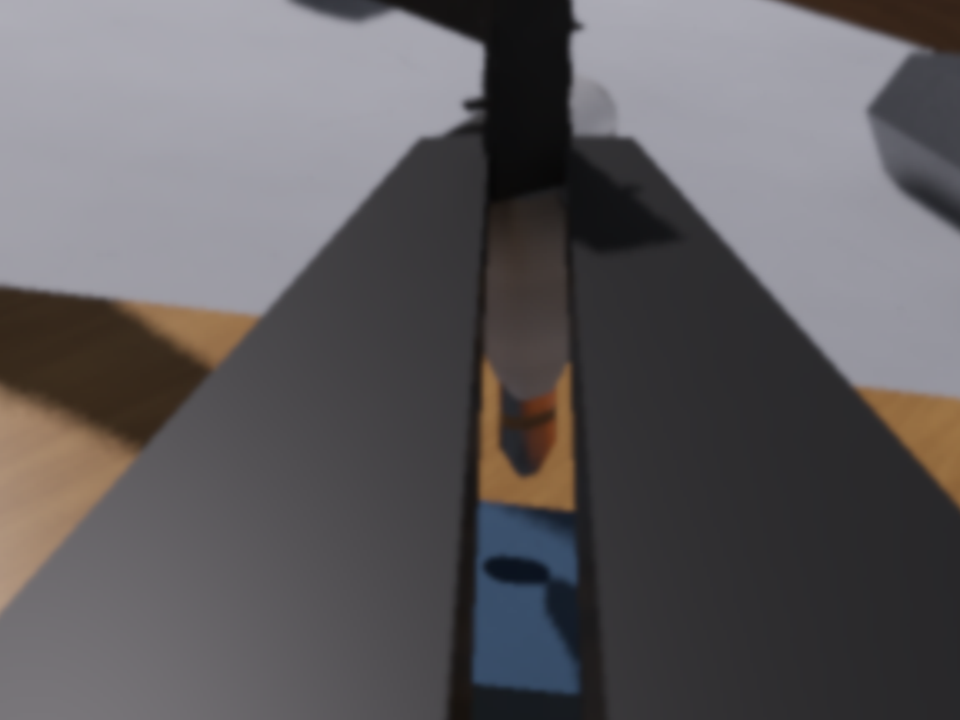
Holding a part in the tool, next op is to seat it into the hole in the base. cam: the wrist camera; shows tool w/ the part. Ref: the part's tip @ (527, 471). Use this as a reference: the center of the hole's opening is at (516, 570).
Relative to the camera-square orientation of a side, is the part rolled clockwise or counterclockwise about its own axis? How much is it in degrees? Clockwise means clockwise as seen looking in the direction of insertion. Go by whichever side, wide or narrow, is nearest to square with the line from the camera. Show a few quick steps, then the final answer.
Across its tip, its midline runs from (516, 475) to (538, 467)
Square to the camera, that would run from (515, 471) to (540, 471)
So it's rolled about 31° counterclockwise
Final answer: 31° counterclockwise
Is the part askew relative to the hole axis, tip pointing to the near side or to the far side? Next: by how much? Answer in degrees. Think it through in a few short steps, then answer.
If it were straight, the part would be seen about 62° from end-on
It's seen about 55° from end-on
Its top leans 62 - 55 = 7° to the near side, so its tip points to the far side
Final answer: 7° to the far side
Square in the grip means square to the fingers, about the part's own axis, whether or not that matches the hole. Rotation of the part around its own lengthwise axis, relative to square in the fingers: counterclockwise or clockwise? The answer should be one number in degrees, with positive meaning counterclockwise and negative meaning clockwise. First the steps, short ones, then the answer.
Across its tip, its midline runs from (516, 475) to (538, 467)
Square in the fingers, that would run from (515, 471) to (540, 471)
So it's rolled about 31° counterclockwise
Final answer: 31
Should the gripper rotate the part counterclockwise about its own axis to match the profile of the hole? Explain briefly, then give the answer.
Across its tip, its midline runs from (516, 475) to (538, 467)
Matched to the hole, that would run from (515, 471) to (540, 471)
So it's rolled about 29° counterclockwise
Final answer: no
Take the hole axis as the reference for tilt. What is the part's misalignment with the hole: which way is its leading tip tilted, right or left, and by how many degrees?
Right, 8 degrees
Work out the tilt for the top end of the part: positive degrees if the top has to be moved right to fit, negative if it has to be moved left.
+8°
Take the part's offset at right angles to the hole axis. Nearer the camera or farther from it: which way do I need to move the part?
Nearer the camera.
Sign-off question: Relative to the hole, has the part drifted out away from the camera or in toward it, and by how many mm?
Out away from the camera, 5.9 mm
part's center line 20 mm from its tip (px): (527, 264)
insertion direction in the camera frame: [-0.14, 0.94, 0.32]
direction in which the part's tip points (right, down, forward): [0.00, 0.90, 0.43]
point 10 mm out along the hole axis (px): (534, 463)
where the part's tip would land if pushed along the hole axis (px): (517, 534)
